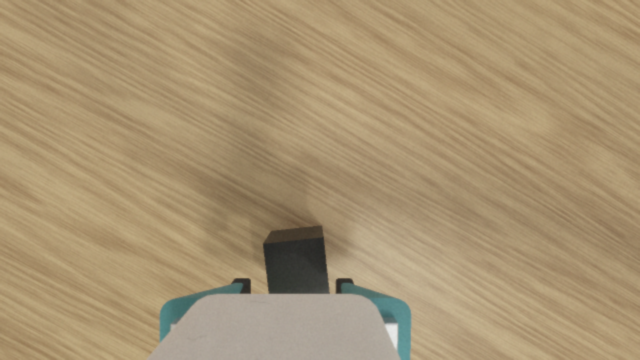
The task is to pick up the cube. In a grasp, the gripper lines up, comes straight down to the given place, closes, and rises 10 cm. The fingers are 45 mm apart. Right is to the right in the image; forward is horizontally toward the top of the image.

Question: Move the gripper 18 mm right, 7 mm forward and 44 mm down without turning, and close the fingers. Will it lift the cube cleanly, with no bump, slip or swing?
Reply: No.
